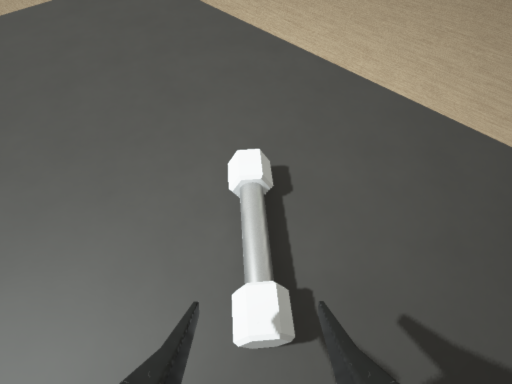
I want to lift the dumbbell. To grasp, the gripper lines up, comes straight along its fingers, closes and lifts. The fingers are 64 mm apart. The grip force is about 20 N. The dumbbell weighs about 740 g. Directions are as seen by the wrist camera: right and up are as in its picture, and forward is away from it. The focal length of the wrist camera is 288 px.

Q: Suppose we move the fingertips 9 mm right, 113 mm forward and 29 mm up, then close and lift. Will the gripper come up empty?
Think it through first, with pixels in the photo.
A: Open fingertips: (232, 228) and (301, 227)
Their height above the table: 17 mm
Way in: clear.
The fingers overlap it by 27 mm from their tips.
Width at the pads: 23 mm
Once gripped, the pads press on it head-on.
Weight: about 740 g
Center of mass: (255, 233)
The pads can hold that.
Answer: No
